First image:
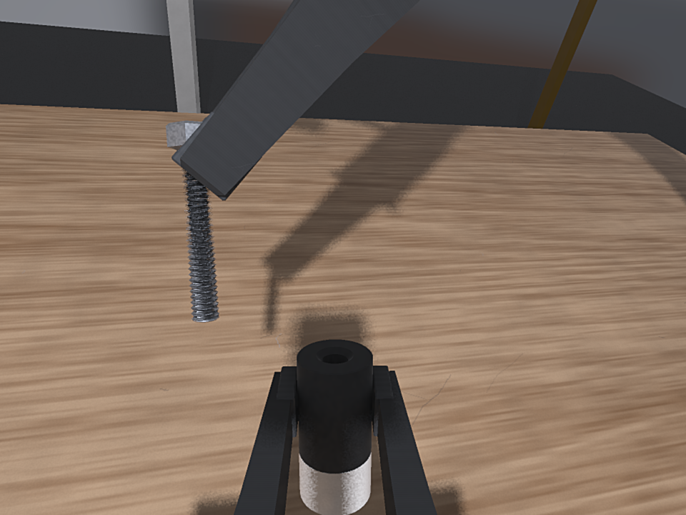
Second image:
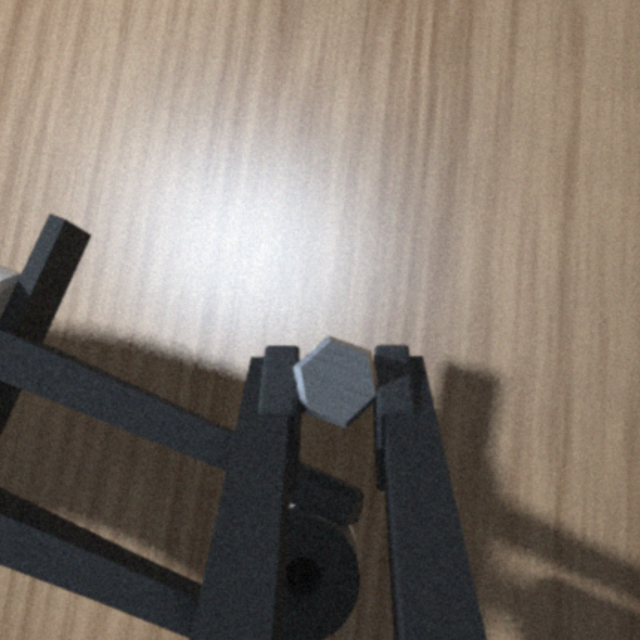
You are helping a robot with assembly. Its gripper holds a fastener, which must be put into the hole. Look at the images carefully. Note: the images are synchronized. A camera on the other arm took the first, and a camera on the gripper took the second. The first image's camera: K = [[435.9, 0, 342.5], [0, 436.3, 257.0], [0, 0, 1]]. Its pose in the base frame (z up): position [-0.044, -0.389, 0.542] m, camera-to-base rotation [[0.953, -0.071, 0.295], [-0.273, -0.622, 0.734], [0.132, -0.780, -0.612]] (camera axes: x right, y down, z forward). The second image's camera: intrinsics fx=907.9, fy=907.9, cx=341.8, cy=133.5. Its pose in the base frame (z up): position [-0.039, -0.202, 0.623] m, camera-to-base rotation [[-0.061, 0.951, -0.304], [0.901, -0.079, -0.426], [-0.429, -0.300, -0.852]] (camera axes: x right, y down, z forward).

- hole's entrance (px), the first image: (334,354)
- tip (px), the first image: (205,319)
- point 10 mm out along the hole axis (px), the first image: (334,326)
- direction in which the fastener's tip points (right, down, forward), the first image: [0.02, 0.99, 0.13]
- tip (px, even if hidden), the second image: (309,388)
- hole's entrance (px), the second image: (302,579)
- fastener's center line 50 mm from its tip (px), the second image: (334,382)
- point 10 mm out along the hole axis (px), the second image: (300,587)
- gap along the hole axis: 17.7 mm
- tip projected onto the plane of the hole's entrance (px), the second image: (311,391)
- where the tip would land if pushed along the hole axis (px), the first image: (210,373)

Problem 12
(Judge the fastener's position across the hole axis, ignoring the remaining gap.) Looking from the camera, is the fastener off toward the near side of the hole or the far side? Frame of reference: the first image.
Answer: Near side

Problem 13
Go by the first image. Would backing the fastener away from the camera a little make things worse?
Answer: No

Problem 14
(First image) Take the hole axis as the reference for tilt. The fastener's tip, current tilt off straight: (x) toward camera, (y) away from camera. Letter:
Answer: x

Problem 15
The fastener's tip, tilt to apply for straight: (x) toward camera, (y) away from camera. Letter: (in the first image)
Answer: y

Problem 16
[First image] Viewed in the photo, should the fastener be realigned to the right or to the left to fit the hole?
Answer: Right

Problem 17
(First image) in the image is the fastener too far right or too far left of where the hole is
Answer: too far left

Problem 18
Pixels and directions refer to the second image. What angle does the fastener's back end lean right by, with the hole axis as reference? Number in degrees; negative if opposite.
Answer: 7

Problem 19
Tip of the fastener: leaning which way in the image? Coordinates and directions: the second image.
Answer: Left
